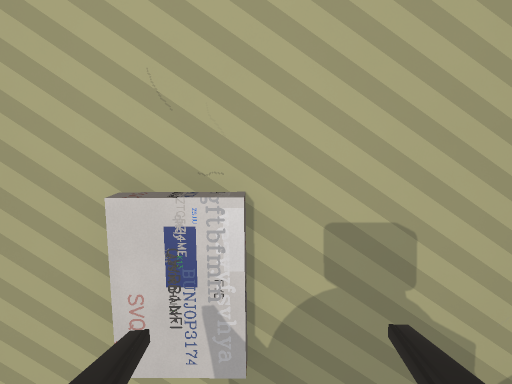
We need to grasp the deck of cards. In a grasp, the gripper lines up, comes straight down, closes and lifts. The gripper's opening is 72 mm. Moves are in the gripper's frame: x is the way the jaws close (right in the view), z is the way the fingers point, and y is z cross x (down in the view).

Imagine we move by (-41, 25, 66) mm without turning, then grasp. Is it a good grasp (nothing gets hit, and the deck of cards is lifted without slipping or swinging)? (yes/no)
yes
